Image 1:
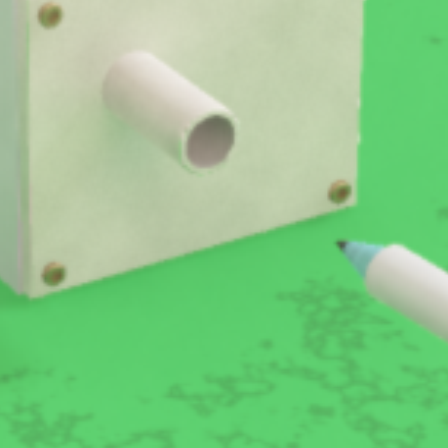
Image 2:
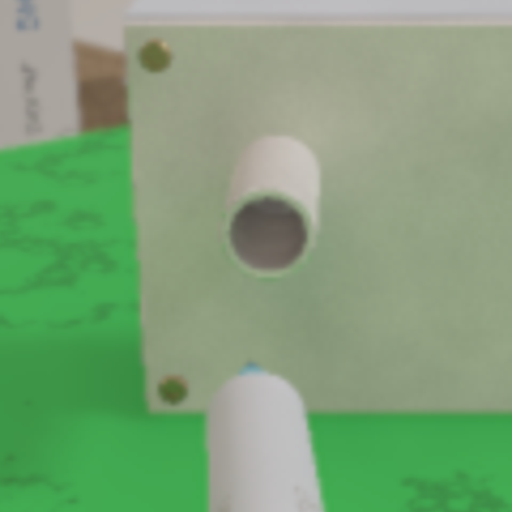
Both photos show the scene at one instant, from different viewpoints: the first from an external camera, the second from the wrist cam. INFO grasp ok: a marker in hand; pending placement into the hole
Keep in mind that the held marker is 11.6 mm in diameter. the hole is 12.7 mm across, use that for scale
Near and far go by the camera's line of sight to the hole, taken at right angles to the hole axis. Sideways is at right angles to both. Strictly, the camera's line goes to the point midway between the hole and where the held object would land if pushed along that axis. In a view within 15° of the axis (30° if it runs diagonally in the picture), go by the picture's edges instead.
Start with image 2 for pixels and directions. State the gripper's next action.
Tilt the marker's back end 6° left, pivoting on its leading end. Shift the marker 1 mm closer to the camera. Then slide it straight in.
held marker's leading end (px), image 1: [338, 242]
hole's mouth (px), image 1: [210, 142]
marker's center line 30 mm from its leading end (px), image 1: [436, 301]
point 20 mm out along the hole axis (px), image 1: [260, 178]
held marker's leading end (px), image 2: [250, 365]
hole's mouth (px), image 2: [268, 234]
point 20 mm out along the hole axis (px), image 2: [261, 276]
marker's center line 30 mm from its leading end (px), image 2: [262, 476]
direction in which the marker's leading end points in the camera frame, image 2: [-0.10, -0.39, 0.92]
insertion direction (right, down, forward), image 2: [0.00, -0.39, 0.92]
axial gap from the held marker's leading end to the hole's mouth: 49 mm
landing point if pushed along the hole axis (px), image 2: [269, 243]
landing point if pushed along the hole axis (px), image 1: [210, 148]
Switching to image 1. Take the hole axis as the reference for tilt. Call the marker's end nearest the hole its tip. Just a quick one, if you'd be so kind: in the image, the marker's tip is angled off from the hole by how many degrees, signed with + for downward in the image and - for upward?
+4°
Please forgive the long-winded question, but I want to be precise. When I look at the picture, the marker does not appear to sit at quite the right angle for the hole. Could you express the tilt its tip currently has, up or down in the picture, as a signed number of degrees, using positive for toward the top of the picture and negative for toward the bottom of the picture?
-4°
